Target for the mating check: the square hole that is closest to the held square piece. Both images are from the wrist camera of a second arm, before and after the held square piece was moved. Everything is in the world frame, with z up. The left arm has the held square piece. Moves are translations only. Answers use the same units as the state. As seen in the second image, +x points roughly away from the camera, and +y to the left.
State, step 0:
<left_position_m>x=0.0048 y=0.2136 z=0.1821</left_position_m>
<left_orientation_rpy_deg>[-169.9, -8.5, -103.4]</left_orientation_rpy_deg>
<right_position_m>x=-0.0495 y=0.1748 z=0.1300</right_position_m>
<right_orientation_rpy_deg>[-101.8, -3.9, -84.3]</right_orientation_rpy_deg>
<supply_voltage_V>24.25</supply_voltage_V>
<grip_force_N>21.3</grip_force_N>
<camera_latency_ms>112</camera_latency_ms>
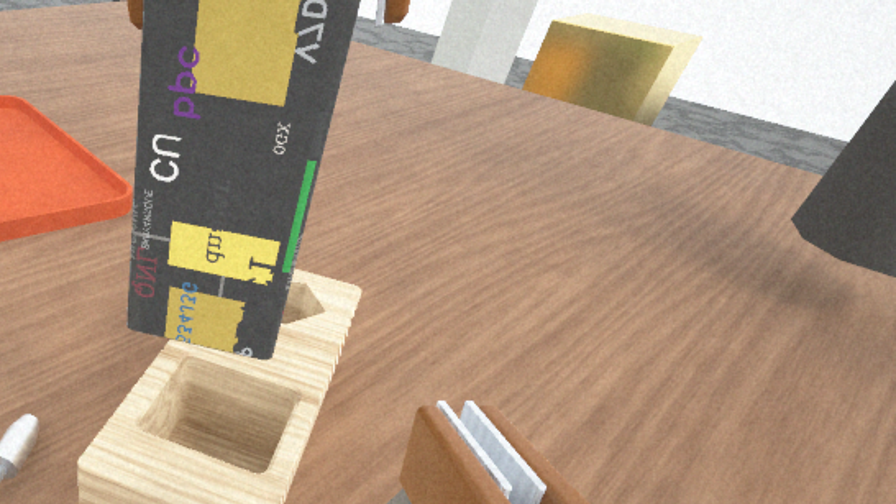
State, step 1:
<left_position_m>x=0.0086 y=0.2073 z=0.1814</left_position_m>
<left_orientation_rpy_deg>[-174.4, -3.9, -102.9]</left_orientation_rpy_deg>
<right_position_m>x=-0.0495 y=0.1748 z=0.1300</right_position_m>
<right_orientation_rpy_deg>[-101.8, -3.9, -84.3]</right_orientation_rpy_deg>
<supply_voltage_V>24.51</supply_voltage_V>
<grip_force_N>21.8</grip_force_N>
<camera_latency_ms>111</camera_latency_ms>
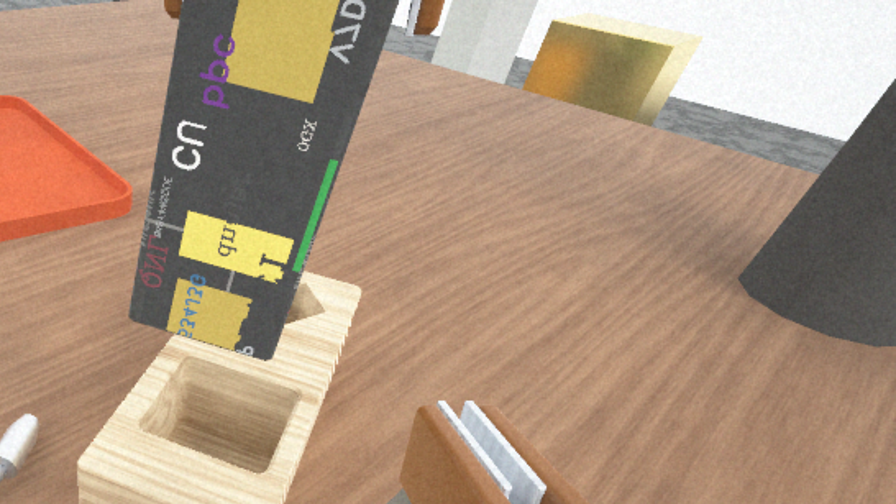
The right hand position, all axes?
x=-0.0495 y=0.1748 z=0.1300
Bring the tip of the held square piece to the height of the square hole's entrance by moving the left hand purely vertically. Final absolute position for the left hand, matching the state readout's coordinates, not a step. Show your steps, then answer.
Now at x=0.0086 y=0.2073 z=0.1814
Move by x=0.0000 y=0.0000 z=-0.0323
x: 0.0086 + 0.0000 = 0.0086
y: 0.2073 + 0.0000 = 0.2073
z: 0.1814 - 0.0323 = 0.1491
Answer: x=0.0086 y=0.2073 z=0.1491
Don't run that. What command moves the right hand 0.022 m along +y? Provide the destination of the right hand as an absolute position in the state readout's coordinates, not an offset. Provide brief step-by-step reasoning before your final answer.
Now at x=-0.0495 y=0.1748 z=0.1300
Move by x=0.0000 y=0.0220 z=0.0000
x: -0.0495 + 0.0000 = -0.0495
y: 0.1748 + 0.0220 = 0.1968
z: 0.1300 + 0.0000 = 0.1300
Answer: x=-0.0495 y=0.1968 z=0.1300
